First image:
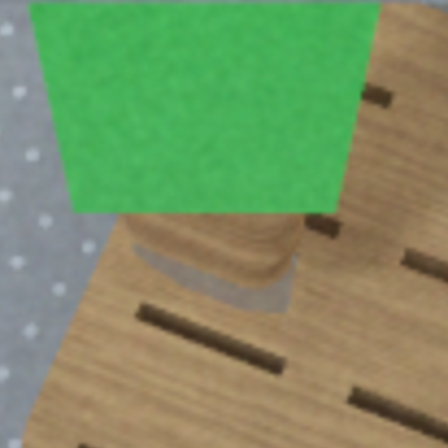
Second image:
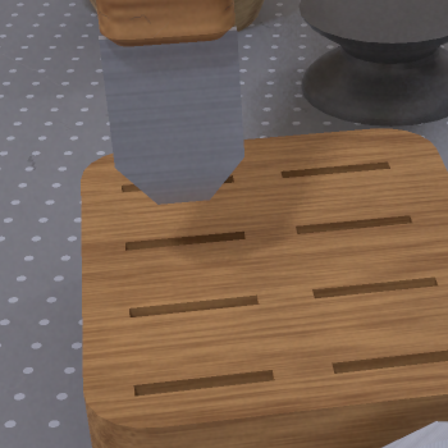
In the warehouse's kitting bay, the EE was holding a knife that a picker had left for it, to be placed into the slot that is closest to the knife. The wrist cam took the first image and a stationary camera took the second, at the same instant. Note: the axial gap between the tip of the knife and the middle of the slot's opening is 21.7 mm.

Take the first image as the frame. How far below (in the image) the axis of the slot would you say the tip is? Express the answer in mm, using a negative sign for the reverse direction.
-0.5
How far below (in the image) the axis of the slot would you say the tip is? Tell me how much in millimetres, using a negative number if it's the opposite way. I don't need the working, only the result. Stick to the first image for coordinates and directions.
-0.5
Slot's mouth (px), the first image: [210, 338]
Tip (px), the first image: [211, 295]
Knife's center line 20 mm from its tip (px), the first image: [212, 252]
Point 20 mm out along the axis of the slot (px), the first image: [210, 302]
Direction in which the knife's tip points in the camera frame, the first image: [0.00, 0.34, 0.94]
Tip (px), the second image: [183, 201]
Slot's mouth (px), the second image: [194, 306]
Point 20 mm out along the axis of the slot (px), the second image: [185, 211]
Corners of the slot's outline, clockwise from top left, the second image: [129, 308], [257, 295], [259, 304], [129, 317]
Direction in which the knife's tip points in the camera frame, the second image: [0.00, 0.82, 0.57]
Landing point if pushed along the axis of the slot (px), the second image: [193, 304]
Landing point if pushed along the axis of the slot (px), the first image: [211, 335]
